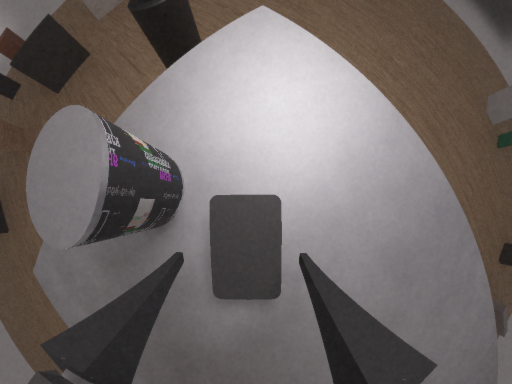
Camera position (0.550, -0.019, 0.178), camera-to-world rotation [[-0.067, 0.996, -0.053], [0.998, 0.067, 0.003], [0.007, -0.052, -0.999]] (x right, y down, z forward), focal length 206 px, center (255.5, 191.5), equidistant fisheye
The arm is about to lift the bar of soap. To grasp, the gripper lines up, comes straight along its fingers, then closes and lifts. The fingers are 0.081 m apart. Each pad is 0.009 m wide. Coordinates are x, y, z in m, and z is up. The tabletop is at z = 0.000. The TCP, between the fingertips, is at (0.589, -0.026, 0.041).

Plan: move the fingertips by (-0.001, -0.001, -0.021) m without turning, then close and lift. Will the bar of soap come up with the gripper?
Yes.

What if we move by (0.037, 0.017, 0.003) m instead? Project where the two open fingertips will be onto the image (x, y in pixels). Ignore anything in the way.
(205, 308) and (317, 306)

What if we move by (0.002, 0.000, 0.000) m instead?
(183, 258) and (298, 259)

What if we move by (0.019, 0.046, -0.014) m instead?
(247, 281) and (346, 275)

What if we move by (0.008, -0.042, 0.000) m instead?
(134, 258) and (237, 266)

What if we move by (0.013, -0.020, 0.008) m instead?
(153, 271) and (269, 277)

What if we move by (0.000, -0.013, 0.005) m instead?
(164, 255) and (282, 259)

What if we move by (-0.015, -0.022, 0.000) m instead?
(156, 232) and (269, 234)
